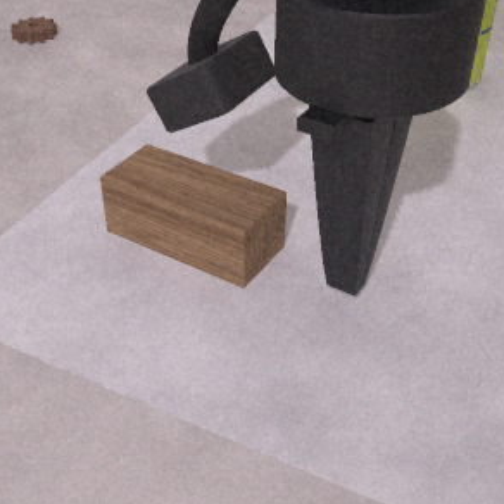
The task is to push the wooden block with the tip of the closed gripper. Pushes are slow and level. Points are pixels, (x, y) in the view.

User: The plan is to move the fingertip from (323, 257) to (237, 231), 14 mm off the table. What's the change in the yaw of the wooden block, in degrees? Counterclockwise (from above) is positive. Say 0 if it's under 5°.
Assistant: 0
